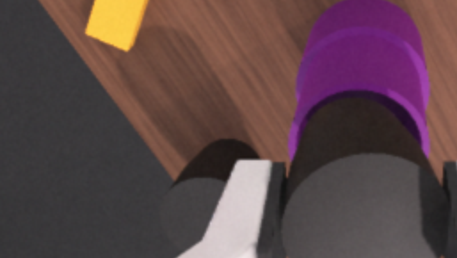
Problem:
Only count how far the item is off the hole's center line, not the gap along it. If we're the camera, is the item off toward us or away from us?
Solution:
toward us
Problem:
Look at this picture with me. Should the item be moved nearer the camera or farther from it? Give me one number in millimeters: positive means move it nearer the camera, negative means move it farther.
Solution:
-4 mm
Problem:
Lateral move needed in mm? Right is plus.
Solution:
1 mm
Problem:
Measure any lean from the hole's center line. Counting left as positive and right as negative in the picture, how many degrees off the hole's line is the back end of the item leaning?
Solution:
-7°
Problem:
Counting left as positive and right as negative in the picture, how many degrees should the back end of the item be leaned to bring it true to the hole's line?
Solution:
7°
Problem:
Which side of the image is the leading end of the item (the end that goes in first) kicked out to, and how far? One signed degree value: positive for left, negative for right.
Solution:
7°
